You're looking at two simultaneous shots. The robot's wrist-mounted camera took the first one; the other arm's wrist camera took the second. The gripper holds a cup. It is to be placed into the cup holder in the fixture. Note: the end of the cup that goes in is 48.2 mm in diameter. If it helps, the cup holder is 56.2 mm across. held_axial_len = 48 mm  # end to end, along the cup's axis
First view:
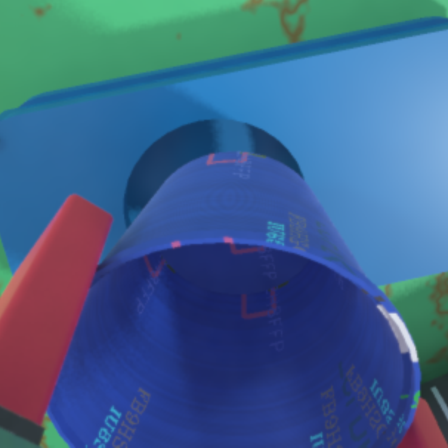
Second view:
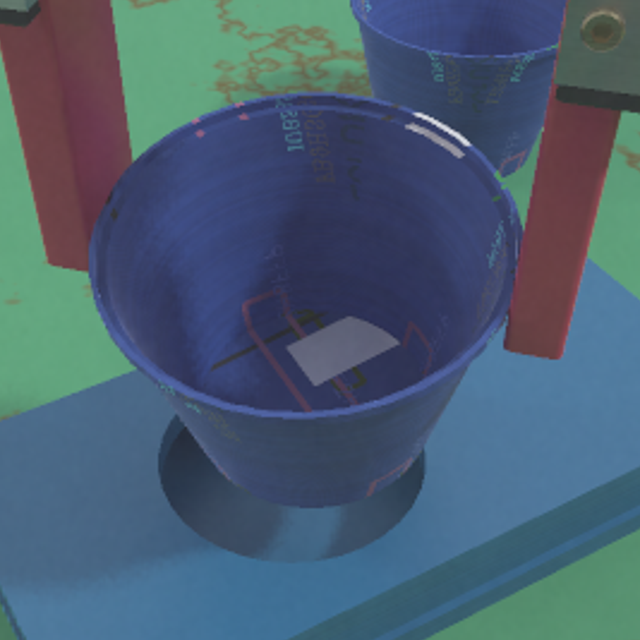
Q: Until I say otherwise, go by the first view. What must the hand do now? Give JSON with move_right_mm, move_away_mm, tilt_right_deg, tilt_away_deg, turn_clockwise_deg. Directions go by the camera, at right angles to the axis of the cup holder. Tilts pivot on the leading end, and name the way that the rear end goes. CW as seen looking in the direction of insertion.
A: {"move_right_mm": -5.0, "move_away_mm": 0.1, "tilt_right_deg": 7, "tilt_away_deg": -8, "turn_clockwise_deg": 0}
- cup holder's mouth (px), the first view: (216, 207)
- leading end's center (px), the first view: (236, 227)
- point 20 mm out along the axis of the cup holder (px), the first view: (219, 243)
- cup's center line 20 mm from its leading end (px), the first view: (233, 280)
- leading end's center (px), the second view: (313, 404)
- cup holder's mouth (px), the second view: (291, 454)
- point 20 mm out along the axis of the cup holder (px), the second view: (291, 386)
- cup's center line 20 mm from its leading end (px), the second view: (310, 343)
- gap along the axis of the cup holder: 0.0130 m
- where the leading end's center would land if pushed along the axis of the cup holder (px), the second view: (313, 447)
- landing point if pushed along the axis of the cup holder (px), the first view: (233, 205)
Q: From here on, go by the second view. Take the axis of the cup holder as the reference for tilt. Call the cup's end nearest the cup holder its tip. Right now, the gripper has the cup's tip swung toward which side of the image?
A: Right
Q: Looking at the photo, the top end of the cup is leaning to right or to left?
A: left
